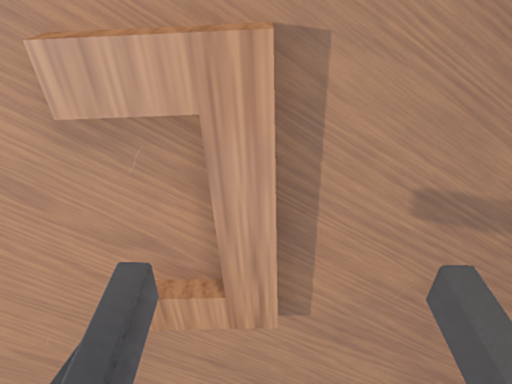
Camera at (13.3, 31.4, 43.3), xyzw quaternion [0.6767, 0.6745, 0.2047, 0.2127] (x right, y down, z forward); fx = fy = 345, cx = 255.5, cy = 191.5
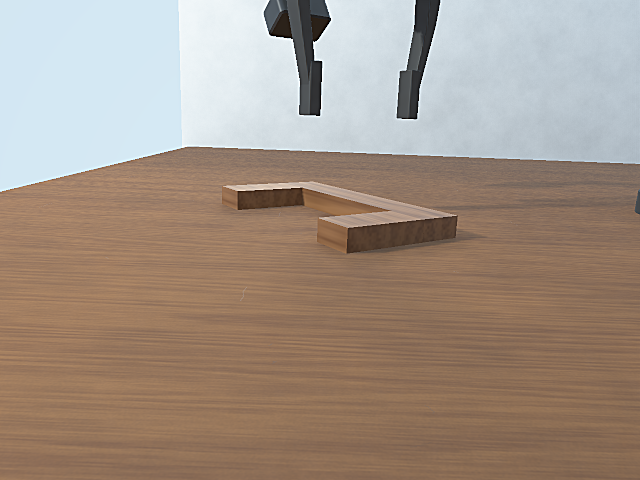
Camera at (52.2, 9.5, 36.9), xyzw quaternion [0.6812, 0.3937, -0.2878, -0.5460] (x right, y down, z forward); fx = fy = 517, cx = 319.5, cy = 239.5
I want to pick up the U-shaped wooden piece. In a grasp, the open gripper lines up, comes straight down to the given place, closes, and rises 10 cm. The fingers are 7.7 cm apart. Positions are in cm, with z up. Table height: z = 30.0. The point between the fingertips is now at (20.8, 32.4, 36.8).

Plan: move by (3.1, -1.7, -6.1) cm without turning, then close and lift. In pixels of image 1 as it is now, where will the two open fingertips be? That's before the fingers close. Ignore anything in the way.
(163, 224) and (324, 226)

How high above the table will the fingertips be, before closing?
0.7 cm

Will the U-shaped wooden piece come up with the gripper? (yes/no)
yes

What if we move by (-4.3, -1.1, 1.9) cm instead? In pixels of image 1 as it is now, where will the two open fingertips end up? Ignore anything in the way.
(15, 194) and (484, 198)
